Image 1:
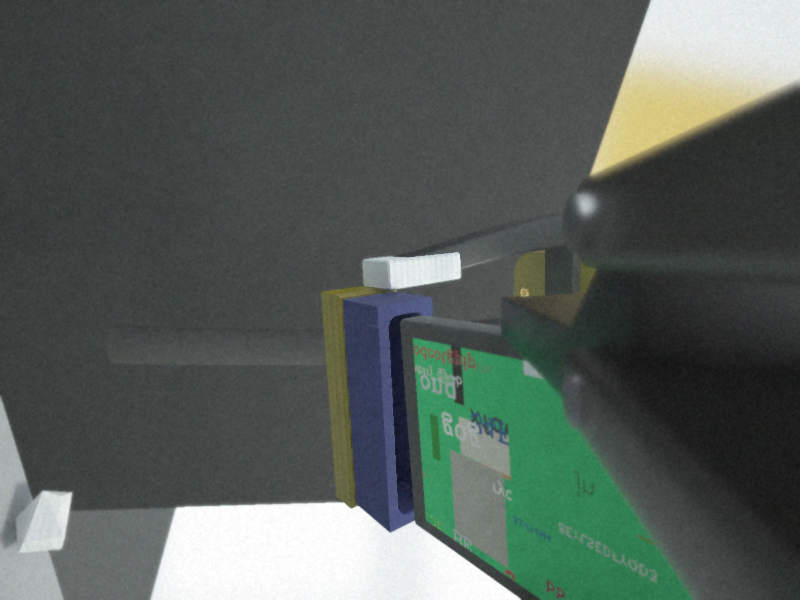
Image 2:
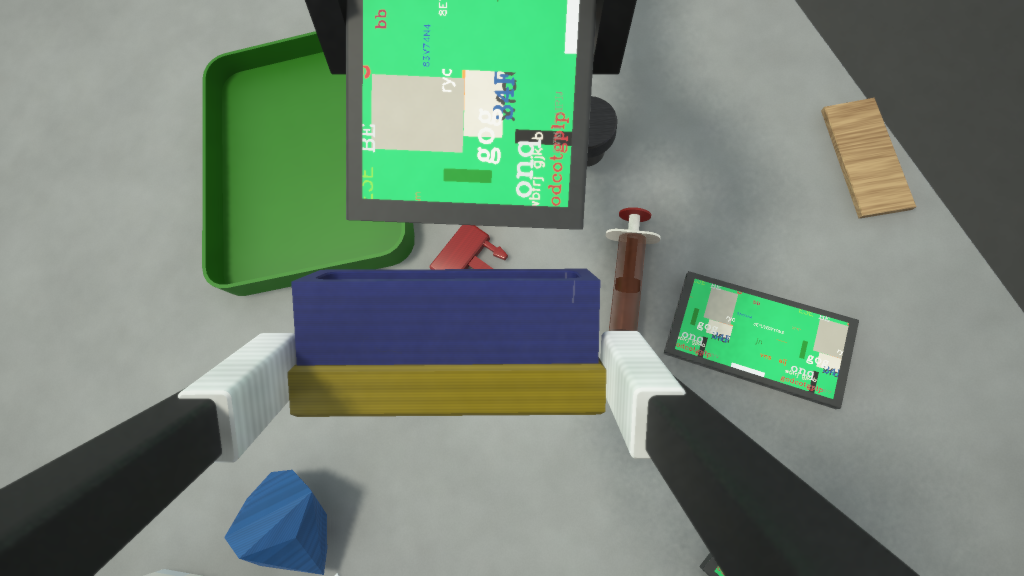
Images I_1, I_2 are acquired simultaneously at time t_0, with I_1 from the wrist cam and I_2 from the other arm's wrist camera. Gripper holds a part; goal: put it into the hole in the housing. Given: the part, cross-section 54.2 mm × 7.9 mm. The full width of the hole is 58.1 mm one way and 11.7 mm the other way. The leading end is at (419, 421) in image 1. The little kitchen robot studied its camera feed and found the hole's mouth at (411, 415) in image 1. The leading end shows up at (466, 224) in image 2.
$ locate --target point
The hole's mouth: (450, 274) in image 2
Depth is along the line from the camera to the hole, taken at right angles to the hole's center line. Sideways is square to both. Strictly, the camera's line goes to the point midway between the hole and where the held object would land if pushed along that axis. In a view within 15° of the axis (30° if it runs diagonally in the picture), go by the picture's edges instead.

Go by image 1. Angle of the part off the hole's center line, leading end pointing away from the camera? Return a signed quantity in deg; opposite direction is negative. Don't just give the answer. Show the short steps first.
If it were straight, the part would be seen about 43° from end-on
It's seen about 42° from end-on
Its tail end leans 43 - 42 = 1° toward the camera, so its leading end points away from the camera
=> 1

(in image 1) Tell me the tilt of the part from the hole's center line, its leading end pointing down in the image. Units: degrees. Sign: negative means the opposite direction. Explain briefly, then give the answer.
Leading end at (419, 421)
50 mm back along its center line: (598, 498)
If it were straight, that would be at (600, 508)
The difference has a component of 8.9 px up in the image
At about 5.95 px/mm, that's 8.9 / 5.95 = 1.5 mm
Its tail end leans asin(1.5 / 50) = 2° that way, so its leading end points down in the image
=> 2

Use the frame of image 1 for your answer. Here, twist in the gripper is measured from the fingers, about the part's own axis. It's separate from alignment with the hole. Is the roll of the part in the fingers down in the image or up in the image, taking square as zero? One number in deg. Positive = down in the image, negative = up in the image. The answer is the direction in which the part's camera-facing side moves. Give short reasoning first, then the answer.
Across its leading end, its midline runs from (412, 317) to (426, 520)
Square in the fingers, that would run from (412, 317) to (426, 520)
So it's rolled about 0°
=> 0

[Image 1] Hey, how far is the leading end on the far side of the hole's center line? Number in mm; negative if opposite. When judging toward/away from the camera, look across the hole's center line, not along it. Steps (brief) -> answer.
Image 1: leading end at (419, 421), hole at (411, 415)
Image 2: leading end at (466, 224), hole at (450, 274)
Let g be the gap along the axis, d the offset away from image 1's camera, and s the offset downward in image 1
s ≈ 0.5 mm
In image 1 it looks 2.7 mm out along the axis: 0.67 g + 0.74 d = 2.7
In image 2 it looks 11.7 mm out along the axis: 0.99 g - 0.11 d + 0.09 s = 11.7
Solving: g = 11.1 mm, d = -6.4 mm
=> -6.4

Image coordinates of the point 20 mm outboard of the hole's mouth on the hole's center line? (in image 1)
(460, 438)

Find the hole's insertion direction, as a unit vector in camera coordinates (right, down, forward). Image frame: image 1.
[-0.59, -0.10, 0.80]

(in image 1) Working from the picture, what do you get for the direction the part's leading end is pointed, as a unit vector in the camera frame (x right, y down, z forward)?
[-0.58, -0.06, 0.81]

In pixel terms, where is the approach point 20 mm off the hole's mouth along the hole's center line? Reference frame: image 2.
(448, 185)

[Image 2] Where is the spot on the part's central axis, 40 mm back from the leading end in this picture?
(471, 44)

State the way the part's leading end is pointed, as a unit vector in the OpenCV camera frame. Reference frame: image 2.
[-0.04, 0.99, 0.14]

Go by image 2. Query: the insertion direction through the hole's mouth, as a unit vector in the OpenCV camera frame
[0.00, 0.99, 0.15]

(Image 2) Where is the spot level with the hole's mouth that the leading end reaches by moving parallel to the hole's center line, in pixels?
(466, 271)

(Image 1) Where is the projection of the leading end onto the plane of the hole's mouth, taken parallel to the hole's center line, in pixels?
(394, 409)
